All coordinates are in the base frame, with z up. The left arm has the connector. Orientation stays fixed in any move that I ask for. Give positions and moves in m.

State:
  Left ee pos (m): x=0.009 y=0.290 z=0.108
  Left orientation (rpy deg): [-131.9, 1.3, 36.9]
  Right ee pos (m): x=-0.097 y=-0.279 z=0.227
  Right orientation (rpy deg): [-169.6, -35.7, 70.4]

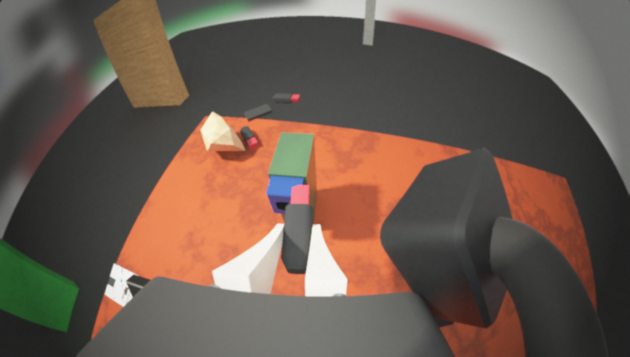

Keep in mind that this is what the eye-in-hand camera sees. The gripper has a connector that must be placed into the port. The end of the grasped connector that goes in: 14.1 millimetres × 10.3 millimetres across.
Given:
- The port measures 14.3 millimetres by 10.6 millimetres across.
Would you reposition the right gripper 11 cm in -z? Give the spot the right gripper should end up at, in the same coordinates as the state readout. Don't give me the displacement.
x=-0.097 y=-0.279 z=0.117
